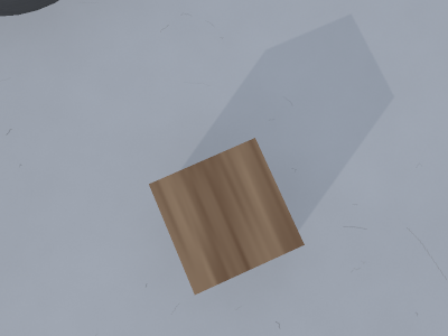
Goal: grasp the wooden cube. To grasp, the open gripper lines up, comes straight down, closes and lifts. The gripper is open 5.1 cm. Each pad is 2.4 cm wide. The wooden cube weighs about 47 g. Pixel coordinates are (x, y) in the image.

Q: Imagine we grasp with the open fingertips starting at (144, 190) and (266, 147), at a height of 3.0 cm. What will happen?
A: It's held firmly, and lifts cleanly.
